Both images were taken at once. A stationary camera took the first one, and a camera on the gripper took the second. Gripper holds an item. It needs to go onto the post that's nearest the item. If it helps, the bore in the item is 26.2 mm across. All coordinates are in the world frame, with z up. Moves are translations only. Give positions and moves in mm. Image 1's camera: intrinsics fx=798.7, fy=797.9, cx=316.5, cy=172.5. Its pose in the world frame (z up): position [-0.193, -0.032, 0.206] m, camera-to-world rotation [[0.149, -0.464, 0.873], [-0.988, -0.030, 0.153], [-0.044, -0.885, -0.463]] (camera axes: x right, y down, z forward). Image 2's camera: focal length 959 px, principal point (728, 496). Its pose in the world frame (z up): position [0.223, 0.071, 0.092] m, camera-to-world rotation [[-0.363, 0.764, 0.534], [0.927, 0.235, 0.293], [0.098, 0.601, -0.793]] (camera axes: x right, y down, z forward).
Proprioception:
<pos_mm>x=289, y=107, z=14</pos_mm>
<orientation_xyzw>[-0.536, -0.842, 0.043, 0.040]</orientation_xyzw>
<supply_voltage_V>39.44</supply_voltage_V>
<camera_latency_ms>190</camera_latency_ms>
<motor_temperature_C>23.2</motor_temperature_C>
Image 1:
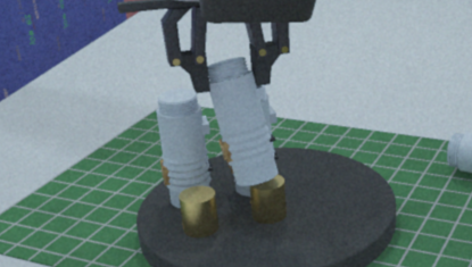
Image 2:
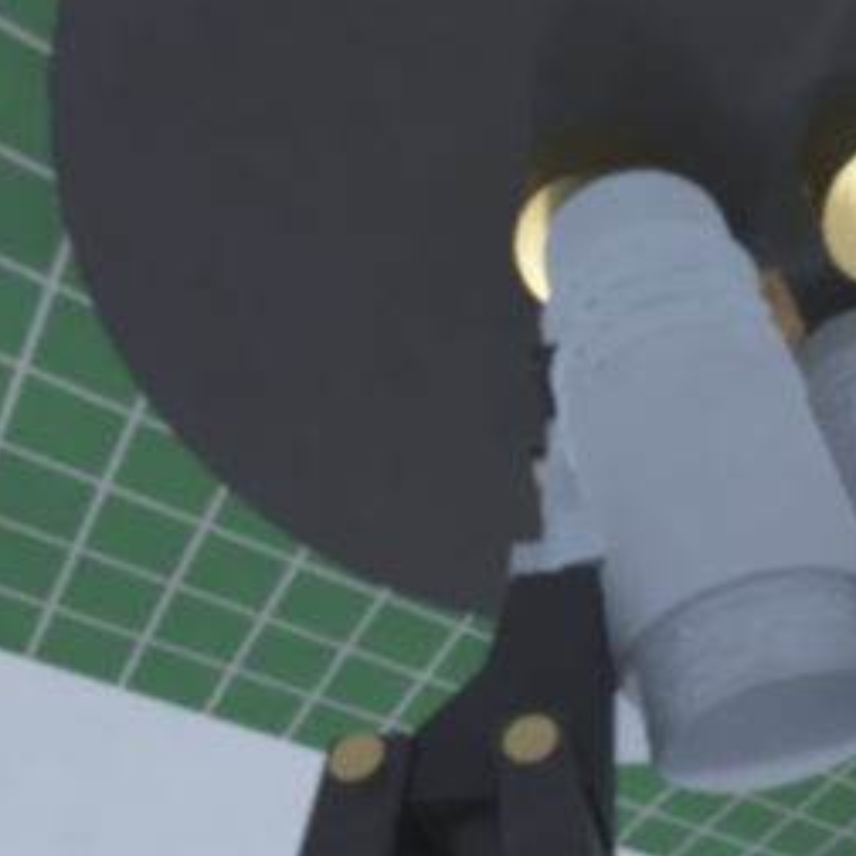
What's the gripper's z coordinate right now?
14 mm
